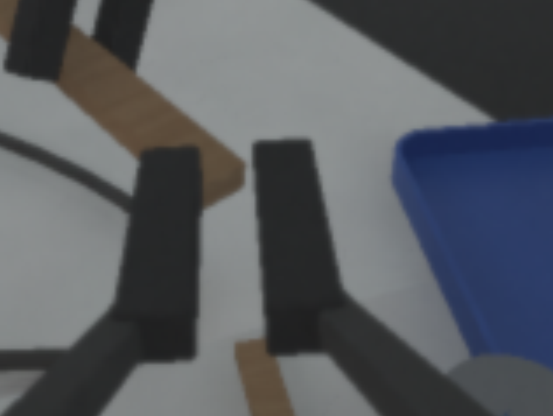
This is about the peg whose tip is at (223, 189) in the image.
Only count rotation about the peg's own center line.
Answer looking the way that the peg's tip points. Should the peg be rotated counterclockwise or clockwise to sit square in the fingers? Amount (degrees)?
counterclockwise, 31°
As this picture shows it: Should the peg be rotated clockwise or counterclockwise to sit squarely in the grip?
clockwise
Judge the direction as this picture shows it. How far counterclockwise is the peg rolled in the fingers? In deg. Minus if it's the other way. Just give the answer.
+31
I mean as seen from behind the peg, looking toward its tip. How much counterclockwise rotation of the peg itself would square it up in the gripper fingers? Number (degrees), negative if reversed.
+31
